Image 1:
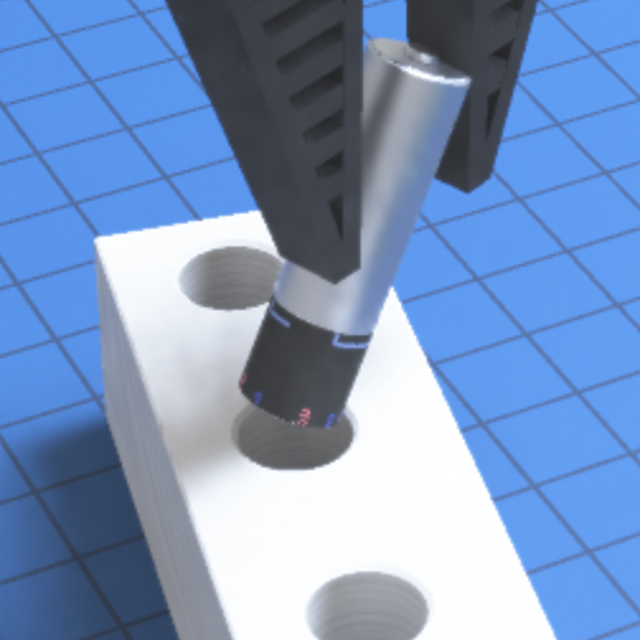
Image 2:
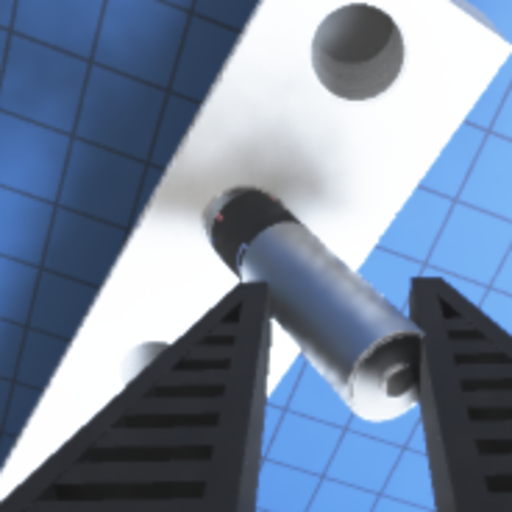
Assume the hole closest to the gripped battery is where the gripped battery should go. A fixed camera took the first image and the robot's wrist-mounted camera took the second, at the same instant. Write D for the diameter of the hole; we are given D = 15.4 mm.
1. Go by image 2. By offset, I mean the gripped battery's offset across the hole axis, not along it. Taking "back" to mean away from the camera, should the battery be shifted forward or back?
back

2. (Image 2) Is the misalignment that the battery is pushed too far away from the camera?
No

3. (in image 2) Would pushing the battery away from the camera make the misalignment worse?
No

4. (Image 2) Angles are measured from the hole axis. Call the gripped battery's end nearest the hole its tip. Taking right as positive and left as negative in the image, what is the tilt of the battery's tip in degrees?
-27°
